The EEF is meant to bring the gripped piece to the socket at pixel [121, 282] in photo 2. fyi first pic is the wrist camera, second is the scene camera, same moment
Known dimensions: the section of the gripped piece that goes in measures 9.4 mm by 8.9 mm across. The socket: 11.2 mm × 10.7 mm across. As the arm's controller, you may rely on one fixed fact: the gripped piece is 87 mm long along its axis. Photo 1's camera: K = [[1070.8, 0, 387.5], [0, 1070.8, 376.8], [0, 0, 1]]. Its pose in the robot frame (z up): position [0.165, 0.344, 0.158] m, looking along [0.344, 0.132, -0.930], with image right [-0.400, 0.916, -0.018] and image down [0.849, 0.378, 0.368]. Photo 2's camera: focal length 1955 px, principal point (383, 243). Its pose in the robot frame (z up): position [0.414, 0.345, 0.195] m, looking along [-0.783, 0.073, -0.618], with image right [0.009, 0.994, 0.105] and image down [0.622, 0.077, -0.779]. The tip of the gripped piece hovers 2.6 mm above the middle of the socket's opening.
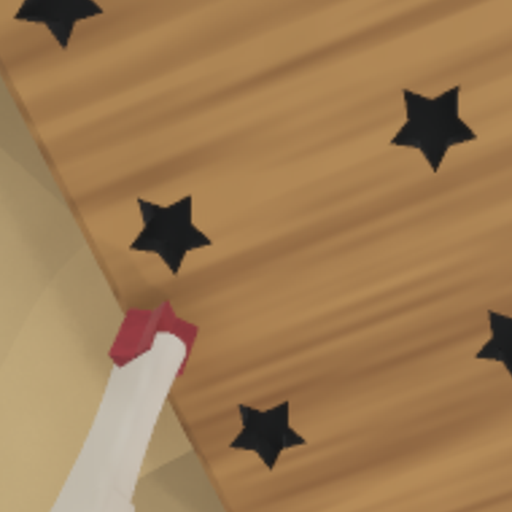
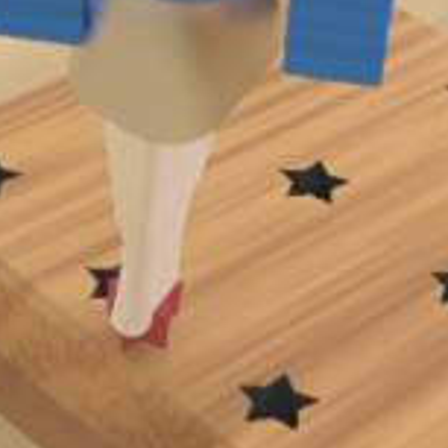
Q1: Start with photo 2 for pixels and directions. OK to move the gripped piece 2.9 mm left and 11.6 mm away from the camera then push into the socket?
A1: No. Swing the gripped piece's tail end 2° left and 22° away from the camera, pivoting on its tip. Twist it 15° clockwise, as seen from its tail end. Then make that move, and guide it straight in.
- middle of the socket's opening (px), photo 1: (169, 232)
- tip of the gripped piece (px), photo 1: (163, 325)
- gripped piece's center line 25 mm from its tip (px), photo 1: (107, 465)
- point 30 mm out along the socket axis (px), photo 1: (109, 302)
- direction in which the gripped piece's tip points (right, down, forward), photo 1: [0.10, -0.68, 0.73]
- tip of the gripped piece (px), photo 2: (142, 324)
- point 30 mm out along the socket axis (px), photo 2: (127, 100)
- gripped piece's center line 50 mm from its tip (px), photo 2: (169, 115)
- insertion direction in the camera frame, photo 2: [-0.11, 0.78, 0.62]
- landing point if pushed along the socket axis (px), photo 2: (141, 339)
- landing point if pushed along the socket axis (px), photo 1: (167, 319)
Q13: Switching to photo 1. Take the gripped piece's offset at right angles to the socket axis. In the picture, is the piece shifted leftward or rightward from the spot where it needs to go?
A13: It's shifted leftward.
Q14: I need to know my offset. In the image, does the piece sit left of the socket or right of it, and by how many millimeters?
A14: Left of it, 1.2 mm
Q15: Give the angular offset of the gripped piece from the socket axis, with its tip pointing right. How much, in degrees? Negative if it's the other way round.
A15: +5
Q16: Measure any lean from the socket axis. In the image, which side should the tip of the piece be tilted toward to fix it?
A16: Left
